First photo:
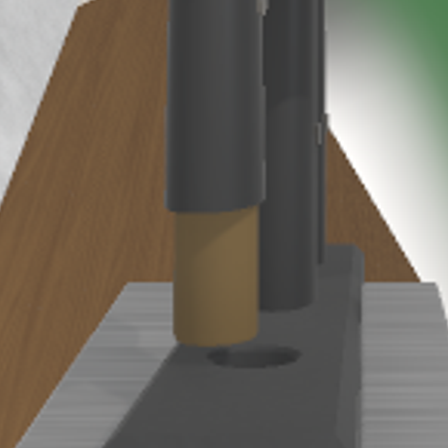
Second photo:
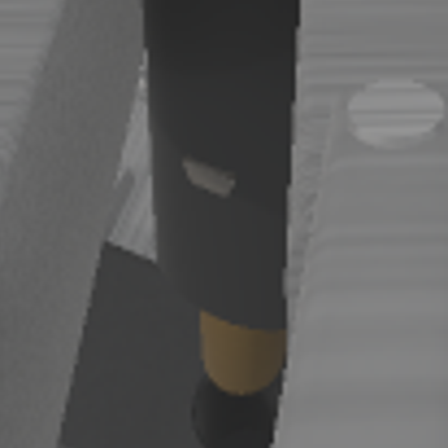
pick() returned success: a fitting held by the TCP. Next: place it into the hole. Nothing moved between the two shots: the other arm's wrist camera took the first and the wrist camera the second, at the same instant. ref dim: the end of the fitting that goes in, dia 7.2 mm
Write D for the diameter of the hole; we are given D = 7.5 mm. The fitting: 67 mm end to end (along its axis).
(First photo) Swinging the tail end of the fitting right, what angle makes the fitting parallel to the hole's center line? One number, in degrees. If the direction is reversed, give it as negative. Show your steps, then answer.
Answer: Tip at (216, 336)
20 mm back along its center line: (215, 97)
If it were straight, that would be at (221, 97)
The difference has a component of 5.9 px left
At about 11.43 px/mm, that's 5.9 / 11.43 = 0.5 mm
Its tail end leans asin(0.5 / 20) = 1° that way, so its tip points right
Answer: 1
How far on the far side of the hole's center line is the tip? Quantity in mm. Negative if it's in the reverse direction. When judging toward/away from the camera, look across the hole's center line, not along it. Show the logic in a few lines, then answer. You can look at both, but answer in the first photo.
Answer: The first photo: tip at (216, 336), hole at (253, 356)
The second photo: tip at (244, 349), hole at (242, 406)
Let g be the gap along the axis, d the offset away from the first photo's camera, and s the offset to the right in the first photo
s ≈ -3.2 mm
In the first photo it looks 1.6 mm out along the axis: 0.98 g + 0.22 d = 1.6
In the second photo it looks 0.5 mm across the axis (right is positive): 0.93 d - 0.36 s = 0.5
Solving: g = 1.8 mm, d = -0.7 mm
Answer: -0.7
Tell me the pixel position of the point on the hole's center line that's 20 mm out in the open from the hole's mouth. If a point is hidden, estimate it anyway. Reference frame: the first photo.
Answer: (258, 118)
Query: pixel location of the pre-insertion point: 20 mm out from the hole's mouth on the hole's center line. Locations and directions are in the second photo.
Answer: (235, 263)
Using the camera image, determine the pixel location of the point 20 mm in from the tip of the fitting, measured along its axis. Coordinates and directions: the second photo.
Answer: (237, 197)
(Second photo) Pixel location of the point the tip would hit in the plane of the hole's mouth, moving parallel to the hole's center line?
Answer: (245, 362)
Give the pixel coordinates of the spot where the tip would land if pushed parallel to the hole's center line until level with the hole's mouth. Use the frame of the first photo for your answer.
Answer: (215, 359)
